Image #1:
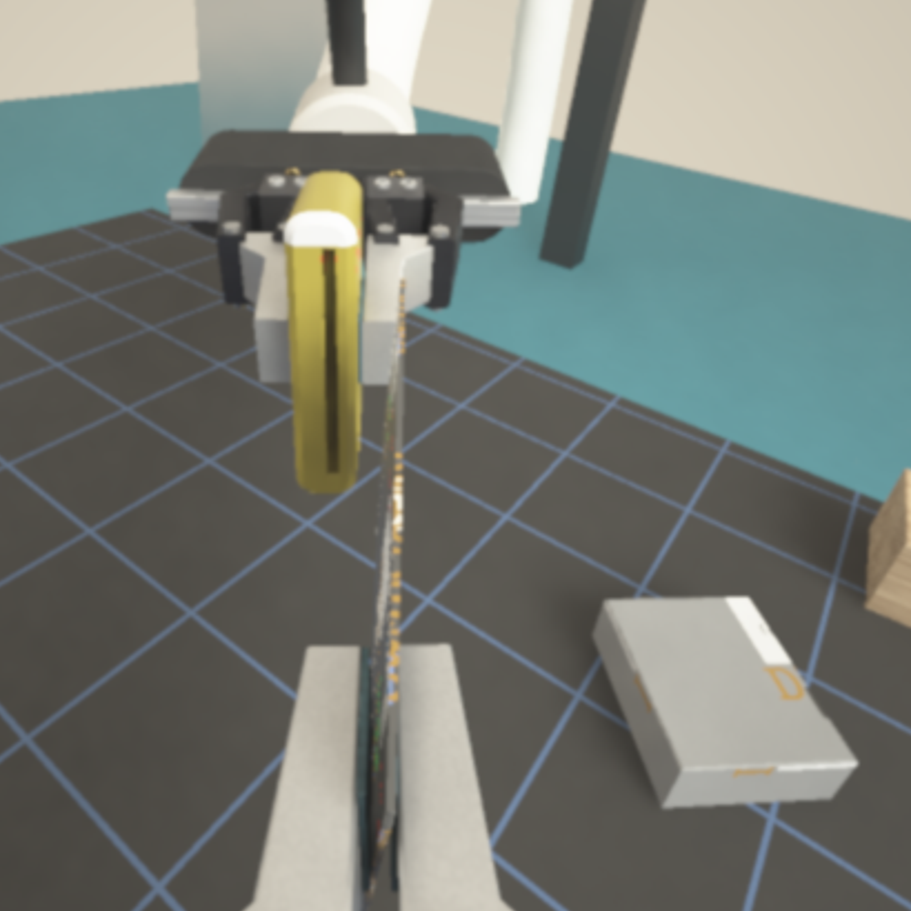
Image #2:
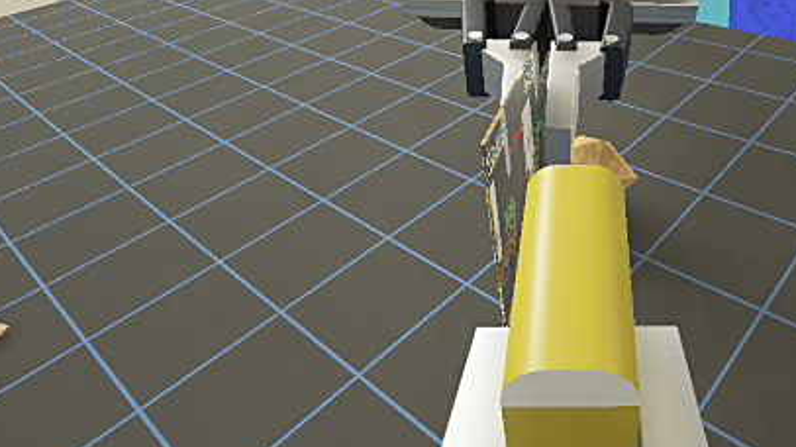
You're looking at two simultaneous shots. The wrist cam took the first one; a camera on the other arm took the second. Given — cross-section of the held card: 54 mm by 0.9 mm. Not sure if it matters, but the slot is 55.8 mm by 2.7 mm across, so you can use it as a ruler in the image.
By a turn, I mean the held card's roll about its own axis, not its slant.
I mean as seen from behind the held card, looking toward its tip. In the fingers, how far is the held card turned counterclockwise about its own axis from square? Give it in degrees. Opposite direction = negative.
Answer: -5.2

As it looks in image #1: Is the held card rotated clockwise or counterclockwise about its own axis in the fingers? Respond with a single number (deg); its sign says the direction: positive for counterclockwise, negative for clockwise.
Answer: -5.2

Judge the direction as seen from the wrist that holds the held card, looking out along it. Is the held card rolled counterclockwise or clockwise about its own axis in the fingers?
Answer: clockwise
